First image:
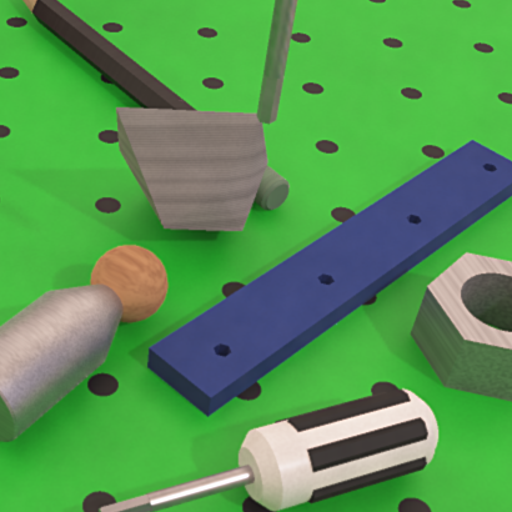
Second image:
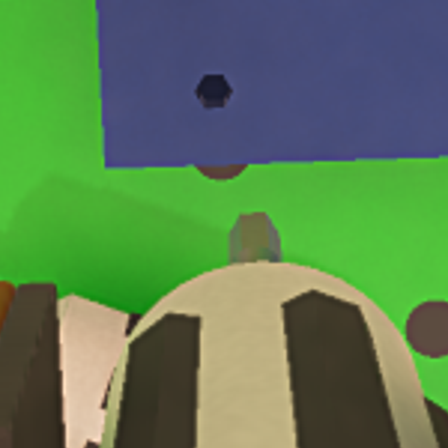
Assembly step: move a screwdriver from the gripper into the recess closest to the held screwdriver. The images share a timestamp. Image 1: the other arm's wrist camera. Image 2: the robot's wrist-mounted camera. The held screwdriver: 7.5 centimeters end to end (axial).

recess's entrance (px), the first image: (222, 350)
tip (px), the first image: (266, 119)
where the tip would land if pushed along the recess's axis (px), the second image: (243, 80)
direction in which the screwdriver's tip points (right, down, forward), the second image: [0.00, -0.19, 0.98]
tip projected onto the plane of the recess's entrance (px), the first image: (228, 340)
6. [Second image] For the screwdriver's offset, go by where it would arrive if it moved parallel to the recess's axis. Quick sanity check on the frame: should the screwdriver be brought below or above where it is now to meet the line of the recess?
Below
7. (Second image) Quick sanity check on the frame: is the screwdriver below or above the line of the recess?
Above
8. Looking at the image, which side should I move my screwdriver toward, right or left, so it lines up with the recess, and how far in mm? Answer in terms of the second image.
Left, 3.4 mm
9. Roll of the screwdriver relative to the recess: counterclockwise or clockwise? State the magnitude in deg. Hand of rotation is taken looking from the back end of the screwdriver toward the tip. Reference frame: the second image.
0.0 deg
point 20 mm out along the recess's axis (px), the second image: (212, 130)
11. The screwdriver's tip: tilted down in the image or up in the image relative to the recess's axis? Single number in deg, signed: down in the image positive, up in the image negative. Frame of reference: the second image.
0.0
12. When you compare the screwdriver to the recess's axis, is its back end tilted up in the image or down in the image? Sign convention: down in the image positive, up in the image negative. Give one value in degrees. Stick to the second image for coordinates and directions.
0.0
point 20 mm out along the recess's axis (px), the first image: (232, 288)
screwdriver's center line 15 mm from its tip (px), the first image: (278, 48)
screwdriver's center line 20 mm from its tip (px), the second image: (259, 319)
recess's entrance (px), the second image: (213, 91)
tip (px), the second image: (253, 233)
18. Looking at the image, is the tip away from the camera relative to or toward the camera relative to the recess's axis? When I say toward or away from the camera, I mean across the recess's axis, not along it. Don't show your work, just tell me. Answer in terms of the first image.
away
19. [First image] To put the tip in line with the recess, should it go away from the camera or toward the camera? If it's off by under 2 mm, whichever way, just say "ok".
toward
